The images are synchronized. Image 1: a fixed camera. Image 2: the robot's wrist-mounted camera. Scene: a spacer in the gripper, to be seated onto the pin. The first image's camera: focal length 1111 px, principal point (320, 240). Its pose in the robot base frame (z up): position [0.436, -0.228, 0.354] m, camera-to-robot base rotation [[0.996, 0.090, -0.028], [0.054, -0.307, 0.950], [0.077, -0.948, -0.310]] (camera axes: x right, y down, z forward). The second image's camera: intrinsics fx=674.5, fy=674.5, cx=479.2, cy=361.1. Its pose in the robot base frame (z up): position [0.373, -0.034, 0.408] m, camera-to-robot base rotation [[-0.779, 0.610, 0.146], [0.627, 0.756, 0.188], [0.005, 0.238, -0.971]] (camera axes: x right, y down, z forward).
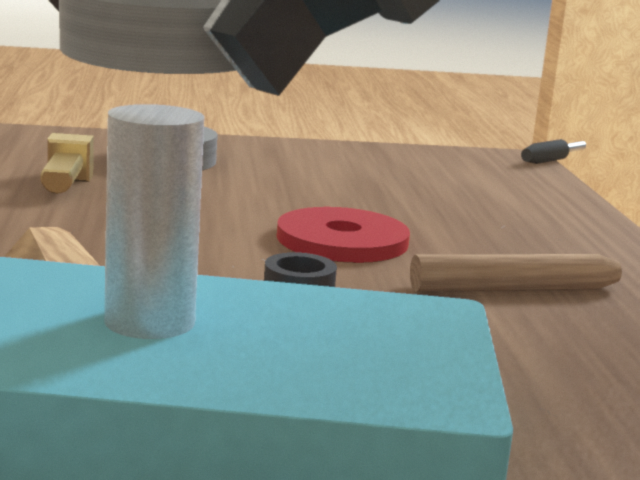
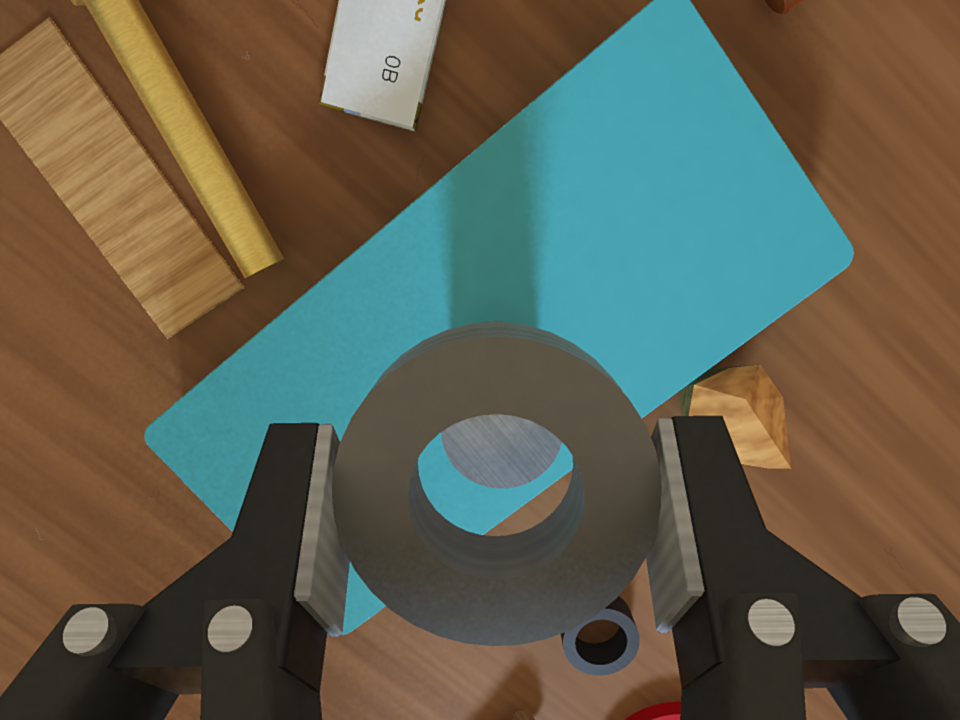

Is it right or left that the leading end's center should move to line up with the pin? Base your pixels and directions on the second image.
Right
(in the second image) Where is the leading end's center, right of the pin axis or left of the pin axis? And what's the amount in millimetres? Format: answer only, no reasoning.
Left, 1 mm
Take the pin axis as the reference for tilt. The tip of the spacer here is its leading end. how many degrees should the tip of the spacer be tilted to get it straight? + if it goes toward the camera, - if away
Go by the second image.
+1.9°
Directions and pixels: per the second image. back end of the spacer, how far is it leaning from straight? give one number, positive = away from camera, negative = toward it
-1.9°
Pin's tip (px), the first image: (156, 114)
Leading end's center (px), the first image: (163, 52)
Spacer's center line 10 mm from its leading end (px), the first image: (165, 2)
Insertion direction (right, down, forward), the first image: [-0.08, 0.95, 0.31]
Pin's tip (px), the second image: (502, 432)
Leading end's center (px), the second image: (495, 464)
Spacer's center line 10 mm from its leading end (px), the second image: (495, 492)
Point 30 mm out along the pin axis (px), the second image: (511, 517)
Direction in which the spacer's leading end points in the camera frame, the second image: [0.02, -0.21, 0.98]
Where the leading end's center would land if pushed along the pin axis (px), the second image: (493, 433)
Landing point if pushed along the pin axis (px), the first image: (161, 115)
